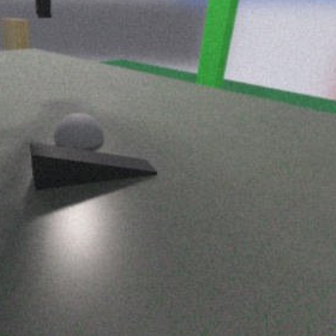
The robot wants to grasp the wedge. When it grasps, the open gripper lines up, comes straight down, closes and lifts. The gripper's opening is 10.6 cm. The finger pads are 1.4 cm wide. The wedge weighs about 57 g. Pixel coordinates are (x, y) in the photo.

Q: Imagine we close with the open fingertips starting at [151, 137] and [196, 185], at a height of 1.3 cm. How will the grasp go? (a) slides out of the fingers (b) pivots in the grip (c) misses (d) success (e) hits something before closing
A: c
